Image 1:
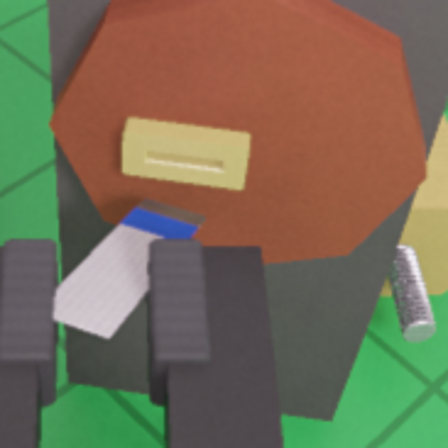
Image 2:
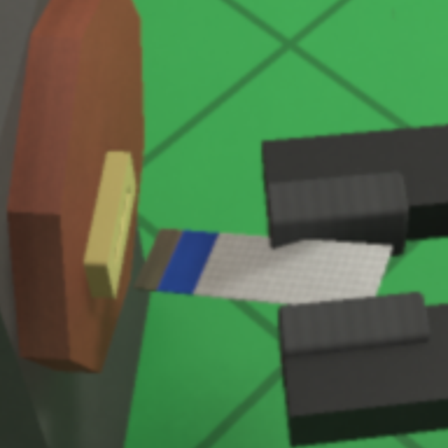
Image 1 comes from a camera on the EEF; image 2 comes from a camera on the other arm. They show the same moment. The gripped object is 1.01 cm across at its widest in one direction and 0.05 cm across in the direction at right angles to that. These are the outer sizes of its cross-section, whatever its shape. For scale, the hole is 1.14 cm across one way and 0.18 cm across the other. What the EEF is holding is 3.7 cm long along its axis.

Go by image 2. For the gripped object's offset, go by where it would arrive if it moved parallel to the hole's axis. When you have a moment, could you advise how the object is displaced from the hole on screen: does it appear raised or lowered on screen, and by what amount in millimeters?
Lowered, 4.5 mm
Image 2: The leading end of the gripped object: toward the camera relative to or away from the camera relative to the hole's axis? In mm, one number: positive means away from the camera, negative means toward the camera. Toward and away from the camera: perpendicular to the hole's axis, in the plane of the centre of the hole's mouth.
6.2
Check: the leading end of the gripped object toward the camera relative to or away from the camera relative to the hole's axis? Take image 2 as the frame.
Away
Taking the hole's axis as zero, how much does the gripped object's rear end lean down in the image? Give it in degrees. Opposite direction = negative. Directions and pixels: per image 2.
1
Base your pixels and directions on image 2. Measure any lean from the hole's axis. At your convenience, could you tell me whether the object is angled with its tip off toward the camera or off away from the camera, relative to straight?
Away
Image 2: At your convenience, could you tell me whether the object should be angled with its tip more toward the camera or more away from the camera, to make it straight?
Toward
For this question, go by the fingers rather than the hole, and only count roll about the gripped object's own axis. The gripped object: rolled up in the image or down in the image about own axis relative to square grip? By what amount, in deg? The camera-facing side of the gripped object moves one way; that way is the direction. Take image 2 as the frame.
7° up
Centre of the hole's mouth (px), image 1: (184, 161)
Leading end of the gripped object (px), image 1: (175, 208)
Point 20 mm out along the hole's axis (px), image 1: (165, 263)
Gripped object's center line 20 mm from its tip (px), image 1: (125, 264)
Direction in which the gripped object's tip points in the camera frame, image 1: [0.40, -0.47, 0.78]
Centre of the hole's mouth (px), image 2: (122, 224)
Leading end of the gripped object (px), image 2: (147, 258)
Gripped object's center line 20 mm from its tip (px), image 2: (269, 269)
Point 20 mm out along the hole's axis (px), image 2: (266, 232)
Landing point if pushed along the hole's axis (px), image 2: (127, 257)
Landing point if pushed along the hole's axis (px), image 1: (177, 194)
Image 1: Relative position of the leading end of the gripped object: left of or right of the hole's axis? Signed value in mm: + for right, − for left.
-0.1
